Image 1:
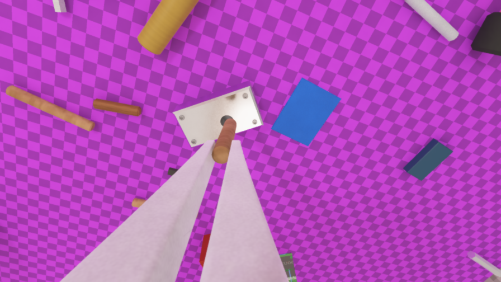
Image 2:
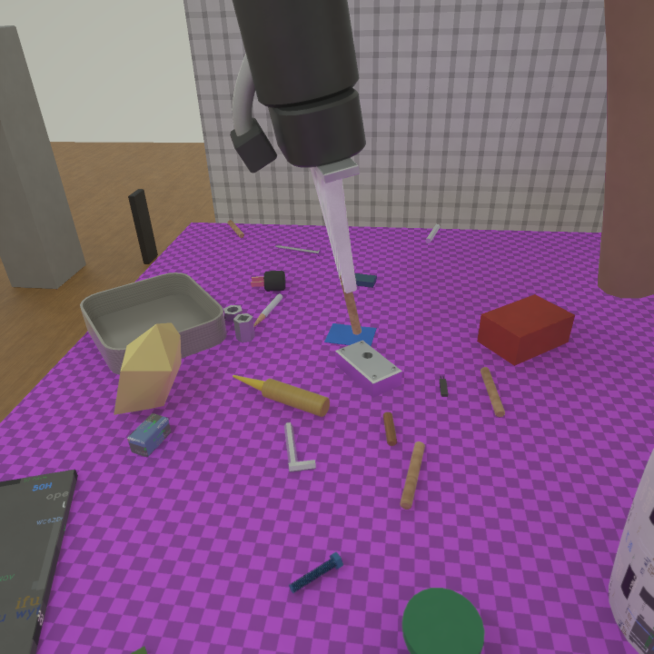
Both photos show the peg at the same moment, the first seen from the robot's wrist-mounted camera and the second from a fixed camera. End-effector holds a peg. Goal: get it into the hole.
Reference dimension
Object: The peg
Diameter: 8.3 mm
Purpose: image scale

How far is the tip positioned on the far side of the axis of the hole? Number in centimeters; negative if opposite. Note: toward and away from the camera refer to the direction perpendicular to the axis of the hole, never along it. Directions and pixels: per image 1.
-0.92
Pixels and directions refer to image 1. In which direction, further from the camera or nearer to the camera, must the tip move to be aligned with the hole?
further
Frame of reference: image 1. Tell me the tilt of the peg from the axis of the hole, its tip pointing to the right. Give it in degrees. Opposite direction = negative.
3
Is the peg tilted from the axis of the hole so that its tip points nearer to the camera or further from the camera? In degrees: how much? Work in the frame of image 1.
11° further
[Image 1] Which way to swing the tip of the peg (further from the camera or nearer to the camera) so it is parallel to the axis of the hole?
nearer
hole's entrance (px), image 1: (227, 121)
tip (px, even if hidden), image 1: (230, 124)
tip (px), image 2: (357, 332)
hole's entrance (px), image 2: (367, 355)
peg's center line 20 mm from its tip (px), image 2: (353, 315)
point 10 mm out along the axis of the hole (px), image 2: (367, 346)
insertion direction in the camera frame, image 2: [0.03, 0.84, 0.54]
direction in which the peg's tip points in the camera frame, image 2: [0.21, 0.79, 0.58]
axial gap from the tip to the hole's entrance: 2.46 cm
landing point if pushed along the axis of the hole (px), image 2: (357, 354)
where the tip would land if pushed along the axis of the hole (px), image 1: (232, 110)
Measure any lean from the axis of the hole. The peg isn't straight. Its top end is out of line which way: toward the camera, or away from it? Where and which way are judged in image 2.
toward
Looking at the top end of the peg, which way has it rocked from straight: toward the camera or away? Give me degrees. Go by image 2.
Toward the camera, 4°
